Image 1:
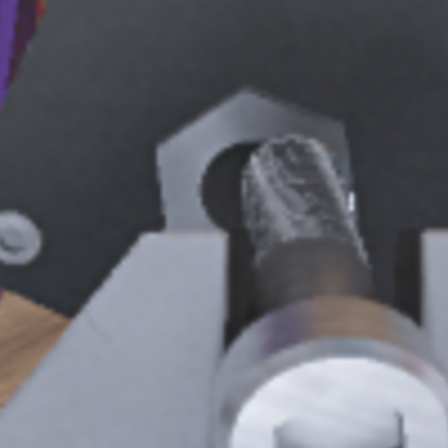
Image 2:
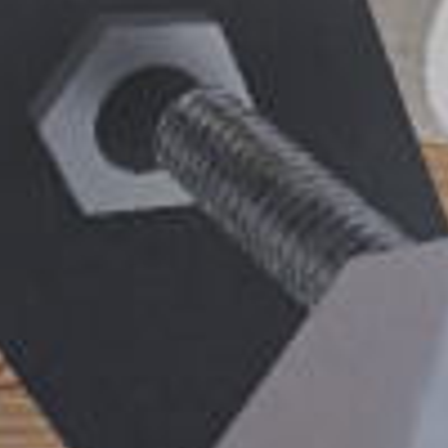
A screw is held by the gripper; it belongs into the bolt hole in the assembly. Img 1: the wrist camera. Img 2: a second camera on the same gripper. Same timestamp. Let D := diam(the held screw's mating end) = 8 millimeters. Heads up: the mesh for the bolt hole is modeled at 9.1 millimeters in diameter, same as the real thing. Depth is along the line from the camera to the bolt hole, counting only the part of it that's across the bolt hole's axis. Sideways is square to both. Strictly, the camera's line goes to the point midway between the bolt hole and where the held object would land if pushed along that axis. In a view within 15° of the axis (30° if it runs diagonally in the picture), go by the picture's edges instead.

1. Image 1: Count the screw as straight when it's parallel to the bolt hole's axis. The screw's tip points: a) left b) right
a
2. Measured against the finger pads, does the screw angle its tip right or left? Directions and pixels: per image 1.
Left
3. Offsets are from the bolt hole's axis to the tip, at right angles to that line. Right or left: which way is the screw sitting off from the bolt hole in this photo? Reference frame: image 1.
right
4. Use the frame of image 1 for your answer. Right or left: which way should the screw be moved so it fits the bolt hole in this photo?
left
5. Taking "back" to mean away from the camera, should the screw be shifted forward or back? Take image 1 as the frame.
back
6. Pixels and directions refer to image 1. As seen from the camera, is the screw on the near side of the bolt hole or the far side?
near
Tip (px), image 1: (292, 179)
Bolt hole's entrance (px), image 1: (256, 191)
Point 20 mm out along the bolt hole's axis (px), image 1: (243, 278)
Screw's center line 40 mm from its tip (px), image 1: (330, 393)
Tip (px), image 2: (198, 130)
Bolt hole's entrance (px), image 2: (151, 120)
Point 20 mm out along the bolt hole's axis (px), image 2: (295, 257)
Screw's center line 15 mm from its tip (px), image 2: (316, 236)
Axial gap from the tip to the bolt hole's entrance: 1.4 mm
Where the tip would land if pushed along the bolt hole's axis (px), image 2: (189, 122)
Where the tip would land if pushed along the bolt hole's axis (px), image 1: (292, 174)
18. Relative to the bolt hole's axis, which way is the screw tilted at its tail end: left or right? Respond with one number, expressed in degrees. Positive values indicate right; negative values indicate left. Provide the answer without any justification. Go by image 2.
+0.3
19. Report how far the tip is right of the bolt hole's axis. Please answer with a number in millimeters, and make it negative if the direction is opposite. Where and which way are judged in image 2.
+1.9
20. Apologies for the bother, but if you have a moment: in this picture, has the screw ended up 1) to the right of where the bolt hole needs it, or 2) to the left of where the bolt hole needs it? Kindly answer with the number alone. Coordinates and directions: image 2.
1
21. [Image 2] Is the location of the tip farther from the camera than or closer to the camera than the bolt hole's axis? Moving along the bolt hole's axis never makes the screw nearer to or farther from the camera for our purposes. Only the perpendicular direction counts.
Farther
